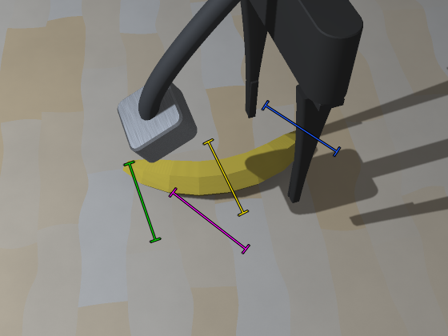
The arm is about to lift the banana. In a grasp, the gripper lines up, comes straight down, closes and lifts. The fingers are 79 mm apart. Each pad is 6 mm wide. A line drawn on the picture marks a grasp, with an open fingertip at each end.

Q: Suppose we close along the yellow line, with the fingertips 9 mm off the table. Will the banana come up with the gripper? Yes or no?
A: Yes
